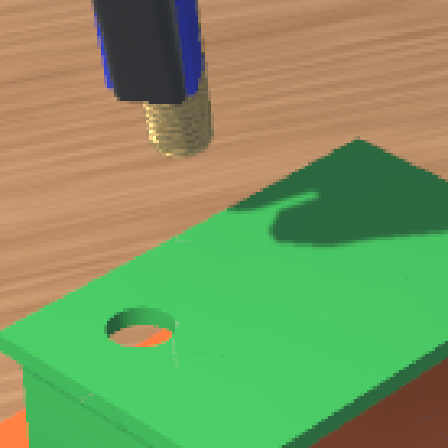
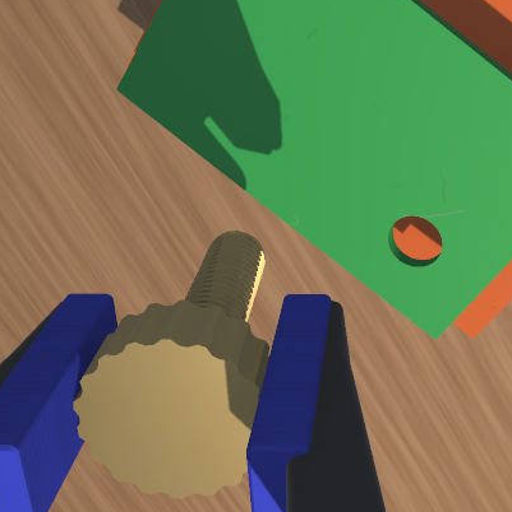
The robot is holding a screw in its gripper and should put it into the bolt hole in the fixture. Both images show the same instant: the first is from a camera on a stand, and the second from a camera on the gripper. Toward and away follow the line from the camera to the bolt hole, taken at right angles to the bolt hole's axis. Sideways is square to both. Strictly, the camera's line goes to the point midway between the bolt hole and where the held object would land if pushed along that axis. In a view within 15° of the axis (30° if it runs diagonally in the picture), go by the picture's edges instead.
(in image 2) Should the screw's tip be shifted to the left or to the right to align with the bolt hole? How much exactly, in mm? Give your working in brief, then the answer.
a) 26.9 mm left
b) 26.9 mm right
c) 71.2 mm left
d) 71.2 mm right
Leading end at (237, 255), bolt hole at (414, 241)
Gap along the axis ≈ 19.5 mm
Pushed straight in, it lands at (275, 219)
Its miss has a component of 121.1 px to the left
Scale that way ≈ 4.5 px/mm
Offset = 121.1 / 4.5 = 26.9 mm
=> b
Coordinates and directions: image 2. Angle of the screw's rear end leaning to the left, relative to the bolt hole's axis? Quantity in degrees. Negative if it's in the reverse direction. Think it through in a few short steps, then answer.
Leading end at (237, 255)
50 mm back along its center line: (181, 400)
If it were straight, that would be at (93, 392)
The difference has a component of 73.5 px to the right
At about 6.55 px/mm, that's 73.5 / 6.55 = 11.2 mm
Its rear end leans asin(11.2 / 50) = 13° that way, so its leading end points to the left
=> -13
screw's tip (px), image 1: (181, 135)
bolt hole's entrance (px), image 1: (140, 327)
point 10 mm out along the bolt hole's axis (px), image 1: (137, 279)
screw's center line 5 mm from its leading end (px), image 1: (178, 116)
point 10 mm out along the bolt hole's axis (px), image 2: (402, 261)
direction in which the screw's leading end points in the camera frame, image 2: [0.00, -0.42, 0.91]
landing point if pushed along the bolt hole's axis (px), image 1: (185, 227)
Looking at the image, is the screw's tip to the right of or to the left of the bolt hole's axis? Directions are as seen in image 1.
right
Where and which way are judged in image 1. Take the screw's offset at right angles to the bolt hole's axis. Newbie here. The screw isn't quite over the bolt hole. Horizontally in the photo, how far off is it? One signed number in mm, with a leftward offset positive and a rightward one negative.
-8.8 mm
